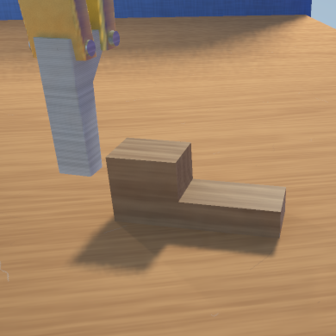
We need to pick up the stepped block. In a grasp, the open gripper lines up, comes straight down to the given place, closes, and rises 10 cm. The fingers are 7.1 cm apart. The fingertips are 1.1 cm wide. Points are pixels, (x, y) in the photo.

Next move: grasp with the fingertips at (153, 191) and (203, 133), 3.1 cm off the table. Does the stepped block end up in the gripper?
Yes.
